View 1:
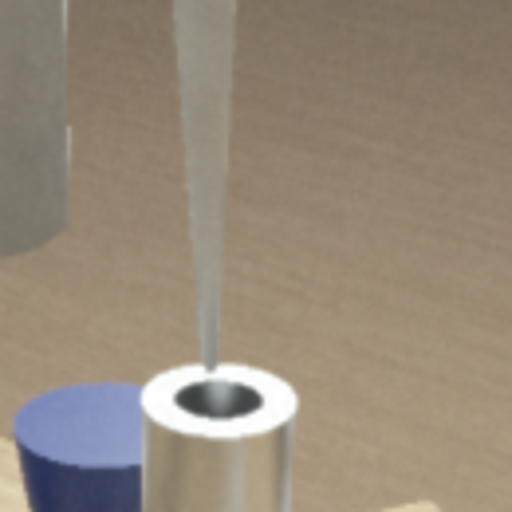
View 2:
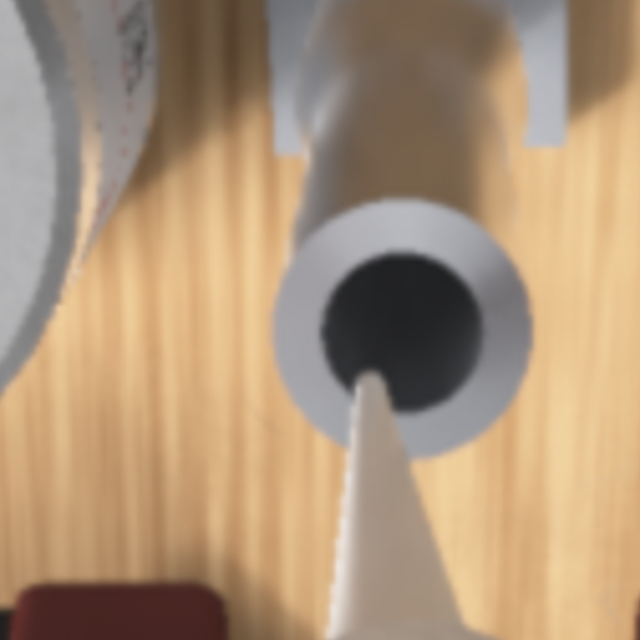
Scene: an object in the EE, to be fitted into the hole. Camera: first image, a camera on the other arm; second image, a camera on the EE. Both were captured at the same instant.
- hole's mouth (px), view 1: (218, 399)
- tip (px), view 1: (210, 371)
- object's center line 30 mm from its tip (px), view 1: (205, 75)
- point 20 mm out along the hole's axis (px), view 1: (223, 202)
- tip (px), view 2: (369, 385)
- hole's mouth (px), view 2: (402, 333)
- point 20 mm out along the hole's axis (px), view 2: (398, 438)
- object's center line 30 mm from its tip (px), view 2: (389, 568)
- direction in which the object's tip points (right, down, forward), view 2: [-0.05, -0.47, 0.88]
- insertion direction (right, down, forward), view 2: [0.00, -0.47, 0.88]
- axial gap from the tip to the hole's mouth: 1.5 mm
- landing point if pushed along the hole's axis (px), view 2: (370, 378)
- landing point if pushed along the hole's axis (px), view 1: (209, 385)
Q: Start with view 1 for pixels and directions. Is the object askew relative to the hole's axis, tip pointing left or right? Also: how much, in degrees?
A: right, 2°
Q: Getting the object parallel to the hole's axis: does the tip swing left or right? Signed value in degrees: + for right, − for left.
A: -2
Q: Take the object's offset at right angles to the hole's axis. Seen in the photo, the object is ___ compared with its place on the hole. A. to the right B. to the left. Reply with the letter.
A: B
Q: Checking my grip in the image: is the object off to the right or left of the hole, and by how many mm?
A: Left, 0.9 mm
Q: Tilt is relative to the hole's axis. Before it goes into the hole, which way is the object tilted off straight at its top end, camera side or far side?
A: Camera side
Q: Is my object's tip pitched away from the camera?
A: Yes.
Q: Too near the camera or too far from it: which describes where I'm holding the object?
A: Too far from it.
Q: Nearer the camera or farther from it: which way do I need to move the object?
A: Nearer the camera.
